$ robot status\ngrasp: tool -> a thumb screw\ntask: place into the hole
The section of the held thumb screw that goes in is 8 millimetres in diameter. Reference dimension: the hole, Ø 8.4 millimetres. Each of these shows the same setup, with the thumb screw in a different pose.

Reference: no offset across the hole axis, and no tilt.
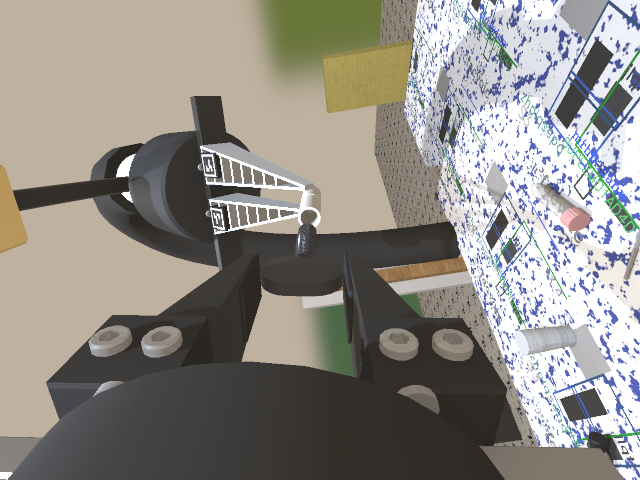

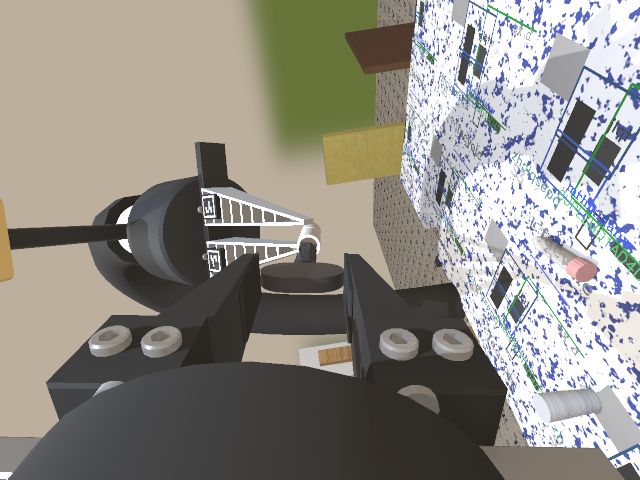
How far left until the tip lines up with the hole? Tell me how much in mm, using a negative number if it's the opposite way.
+0.1

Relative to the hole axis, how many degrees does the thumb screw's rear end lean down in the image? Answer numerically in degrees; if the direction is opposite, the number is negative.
0

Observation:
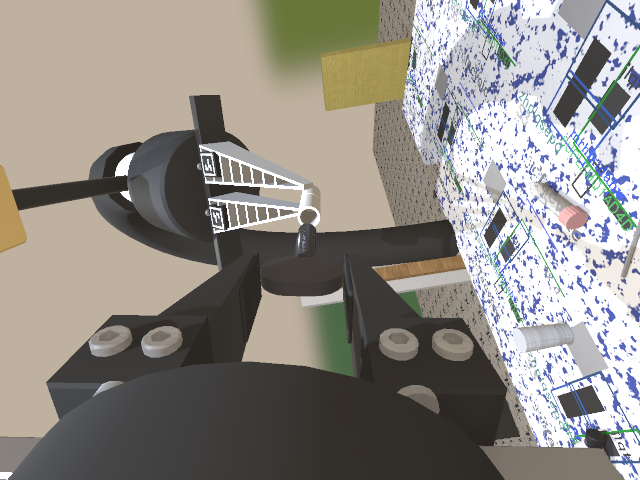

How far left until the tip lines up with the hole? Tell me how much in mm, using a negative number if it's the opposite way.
+0.1

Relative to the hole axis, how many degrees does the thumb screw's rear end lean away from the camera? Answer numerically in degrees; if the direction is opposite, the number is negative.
0

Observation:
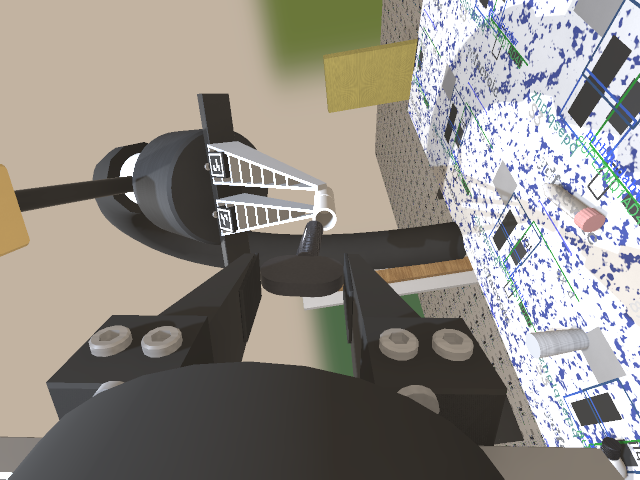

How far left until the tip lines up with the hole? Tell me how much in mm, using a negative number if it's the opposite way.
-4.3

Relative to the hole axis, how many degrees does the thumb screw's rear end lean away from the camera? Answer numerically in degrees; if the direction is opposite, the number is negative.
+2

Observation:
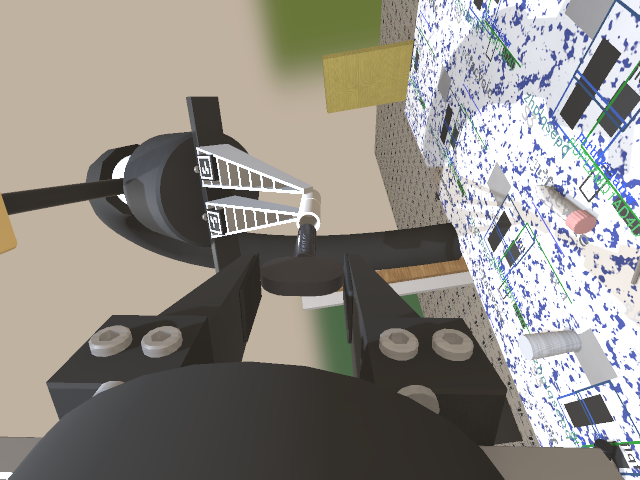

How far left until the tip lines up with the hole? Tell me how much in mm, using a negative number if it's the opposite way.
0.0

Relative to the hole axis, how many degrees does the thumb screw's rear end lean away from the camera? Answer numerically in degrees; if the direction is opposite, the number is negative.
0
